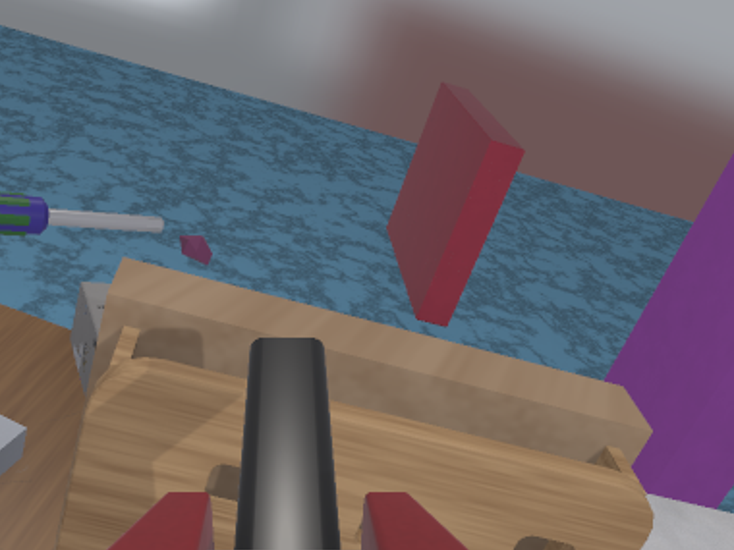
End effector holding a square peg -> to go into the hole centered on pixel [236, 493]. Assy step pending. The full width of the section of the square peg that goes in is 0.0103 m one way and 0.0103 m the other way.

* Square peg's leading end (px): (287, 369)
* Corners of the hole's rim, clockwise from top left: (213, 462), (276, 477), (259, 523), (198, 510)
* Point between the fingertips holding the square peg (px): (287, 549)
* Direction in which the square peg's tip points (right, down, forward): [0.01, -0.46, 0.89]
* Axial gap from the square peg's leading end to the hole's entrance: 15.2 mm
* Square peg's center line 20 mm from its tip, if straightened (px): (287, 461)
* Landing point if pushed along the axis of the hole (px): (287, 316)
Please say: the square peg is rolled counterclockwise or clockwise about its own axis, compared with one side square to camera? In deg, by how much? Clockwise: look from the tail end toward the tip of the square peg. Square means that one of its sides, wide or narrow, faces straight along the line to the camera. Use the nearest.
0.0°
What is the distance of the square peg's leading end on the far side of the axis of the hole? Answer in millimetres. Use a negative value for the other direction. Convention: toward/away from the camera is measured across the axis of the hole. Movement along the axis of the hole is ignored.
-36.3
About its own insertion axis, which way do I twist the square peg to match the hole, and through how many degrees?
Clockwise, through 16.4 degrees.
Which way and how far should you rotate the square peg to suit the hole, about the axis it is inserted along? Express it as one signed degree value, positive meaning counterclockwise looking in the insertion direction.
-16.4°
